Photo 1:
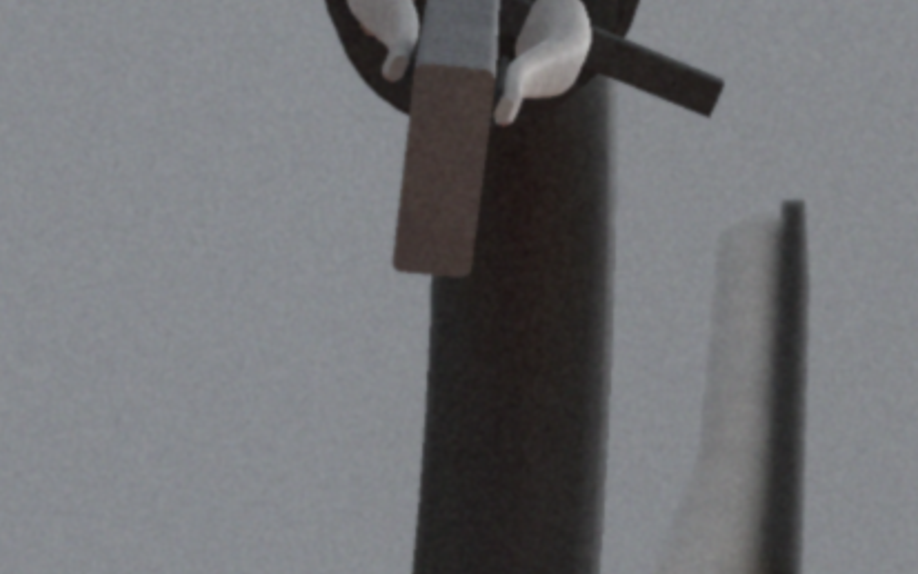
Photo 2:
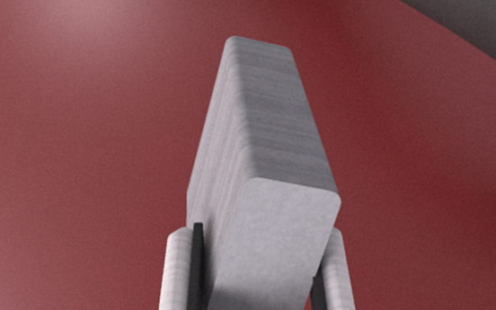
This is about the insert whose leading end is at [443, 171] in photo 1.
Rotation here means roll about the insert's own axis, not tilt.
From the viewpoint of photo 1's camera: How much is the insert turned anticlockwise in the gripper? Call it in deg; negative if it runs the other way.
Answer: +16.0

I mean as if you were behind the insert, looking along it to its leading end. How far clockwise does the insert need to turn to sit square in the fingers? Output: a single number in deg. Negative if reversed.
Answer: -16.0

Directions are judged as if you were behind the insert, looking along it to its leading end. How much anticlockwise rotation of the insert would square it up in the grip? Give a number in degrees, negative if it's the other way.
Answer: +16.0

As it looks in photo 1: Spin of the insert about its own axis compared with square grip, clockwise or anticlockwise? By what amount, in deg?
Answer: anticlockwise, 16.0°

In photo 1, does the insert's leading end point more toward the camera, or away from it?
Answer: toward
